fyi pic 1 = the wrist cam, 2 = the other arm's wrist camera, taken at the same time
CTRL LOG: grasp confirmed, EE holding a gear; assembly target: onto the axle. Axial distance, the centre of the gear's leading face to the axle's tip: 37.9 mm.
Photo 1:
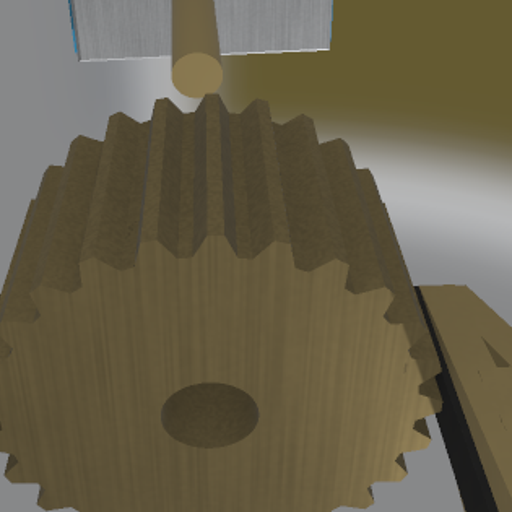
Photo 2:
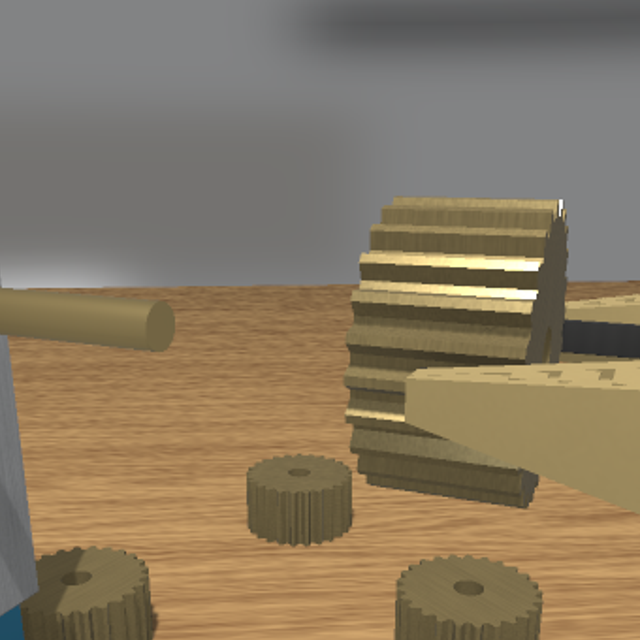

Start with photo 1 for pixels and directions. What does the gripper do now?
Shift the gear 0.8 mm closer to the camera. Then slide it straight on.
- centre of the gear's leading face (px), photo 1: (207, 249)
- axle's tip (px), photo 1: (197, 75)
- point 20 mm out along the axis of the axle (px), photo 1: (201, 150)
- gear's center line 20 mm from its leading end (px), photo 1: (209, 413)
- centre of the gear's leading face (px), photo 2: (393, 344)
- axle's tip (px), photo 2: (161, 326)
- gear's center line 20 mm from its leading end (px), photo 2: (543, 357)
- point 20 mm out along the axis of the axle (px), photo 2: (276, 338)
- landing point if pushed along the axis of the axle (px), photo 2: (160, 322)
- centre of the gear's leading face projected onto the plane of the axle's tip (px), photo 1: (197, 80)
